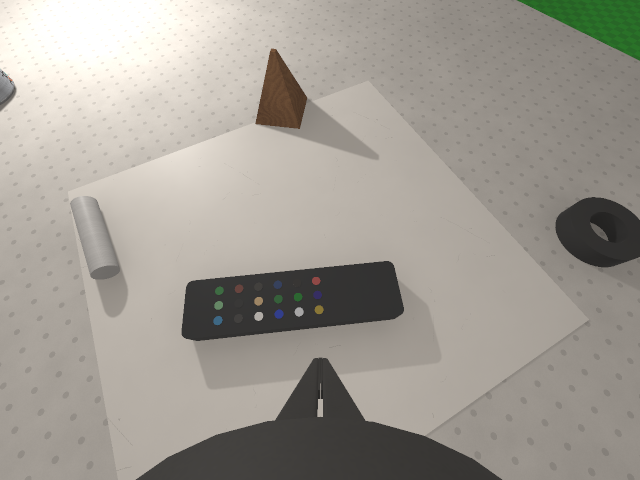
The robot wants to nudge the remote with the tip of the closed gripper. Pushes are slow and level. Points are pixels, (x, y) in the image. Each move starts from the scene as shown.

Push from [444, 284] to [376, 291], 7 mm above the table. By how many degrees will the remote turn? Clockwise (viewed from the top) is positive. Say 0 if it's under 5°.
0

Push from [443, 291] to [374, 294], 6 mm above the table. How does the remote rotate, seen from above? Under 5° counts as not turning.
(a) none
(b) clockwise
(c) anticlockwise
a

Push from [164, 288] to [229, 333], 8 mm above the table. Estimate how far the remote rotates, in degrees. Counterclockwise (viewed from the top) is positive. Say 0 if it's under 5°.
16

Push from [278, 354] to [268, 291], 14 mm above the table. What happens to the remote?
It slides, and turns clockwise by about 20° (seen from above).

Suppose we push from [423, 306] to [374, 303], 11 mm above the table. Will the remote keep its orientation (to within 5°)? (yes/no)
yes

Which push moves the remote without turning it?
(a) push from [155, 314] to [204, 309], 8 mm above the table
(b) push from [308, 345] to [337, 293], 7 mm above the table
(a)

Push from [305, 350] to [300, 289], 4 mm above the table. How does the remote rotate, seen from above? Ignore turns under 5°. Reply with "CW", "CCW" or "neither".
CCW

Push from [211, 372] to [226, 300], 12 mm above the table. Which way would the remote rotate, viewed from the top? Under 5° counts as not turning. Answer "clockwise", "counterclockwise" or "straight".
clockwise

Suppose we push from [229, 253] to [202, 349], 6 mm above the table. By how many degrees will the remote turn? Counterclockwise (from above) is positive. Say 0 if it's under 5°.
31

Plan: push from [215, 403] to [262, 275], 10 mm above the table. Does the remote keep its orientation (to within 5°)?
No.

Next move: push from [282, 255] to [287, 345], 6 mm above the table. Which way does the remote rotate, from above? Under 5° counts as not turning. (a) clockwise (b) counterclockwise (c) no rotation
b

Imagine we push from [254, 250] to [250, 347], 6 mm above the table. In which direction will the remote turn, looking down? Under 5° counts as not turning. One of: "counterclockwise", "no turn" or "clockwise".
counterclockwise

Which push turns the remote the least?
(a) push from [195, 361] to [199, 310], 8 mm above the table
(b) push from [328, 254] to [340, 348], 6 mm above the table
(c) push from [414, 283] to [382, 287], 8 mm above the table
(c)
